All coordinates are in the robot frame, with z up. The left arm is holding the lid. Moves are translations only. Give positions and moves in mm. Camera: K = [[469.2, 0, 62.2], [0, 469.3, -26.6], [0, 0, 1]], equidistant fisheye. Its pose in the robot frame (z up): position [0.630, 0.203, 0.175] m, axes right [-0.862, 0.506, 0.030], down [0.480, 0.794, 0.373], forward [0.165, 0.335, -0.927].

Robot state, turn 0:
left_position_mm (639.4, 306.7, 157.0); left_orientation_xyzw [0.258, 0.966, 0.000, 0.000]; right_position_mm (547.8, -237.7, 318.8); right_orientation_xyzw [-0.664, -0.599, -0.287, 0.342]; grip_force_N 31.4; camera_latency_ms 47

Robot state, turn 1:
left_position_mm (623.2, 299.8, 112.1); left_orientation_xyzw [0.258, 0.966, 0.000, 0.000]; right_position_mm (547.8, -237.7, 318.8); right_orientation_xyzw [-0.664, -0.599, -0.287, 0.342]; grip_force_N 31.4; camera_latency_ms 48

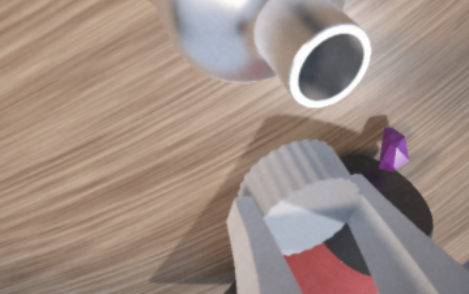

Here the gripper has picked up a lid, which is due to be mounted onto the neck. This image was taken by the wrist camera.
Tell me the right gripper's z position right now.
318.8 mm
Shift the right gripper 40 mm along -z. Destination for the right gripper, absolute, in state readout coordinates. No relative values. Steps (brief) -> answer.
Now at (547.8, -237.7, 318.8)
Move by (0.0, 0.0, -40.0)
x: 547.8 + 0.0 = 547.8
y: -237.7 + 0.0 = -237.7
z: 318.8 - 40.0 = 278.8
=> (547.8, -237.7, 278.8)
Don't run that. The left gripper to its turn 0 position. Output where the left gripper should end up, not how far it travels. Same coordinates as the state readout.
(639.4, 306.7, 157.0)
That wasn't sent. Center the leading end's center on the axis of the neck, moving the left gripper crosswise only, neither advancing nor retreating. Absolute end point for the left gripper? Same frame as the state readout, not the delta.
(606.0, 273.8, 112.1)
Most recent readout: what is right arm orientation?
[-0.664, -0.599, -0.287, 0.342]
